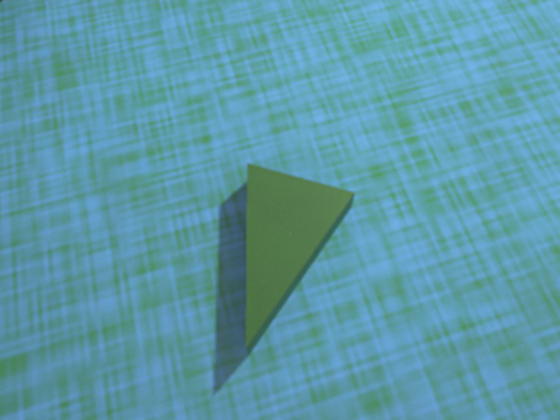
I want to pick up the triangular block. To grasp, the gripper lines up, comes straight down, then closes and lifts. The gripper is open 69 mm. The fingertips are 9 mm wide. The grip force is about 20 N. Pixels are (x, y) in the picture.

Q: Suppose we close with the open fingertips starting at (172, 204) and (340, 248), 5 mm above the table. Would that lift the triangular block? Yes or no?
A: Yes
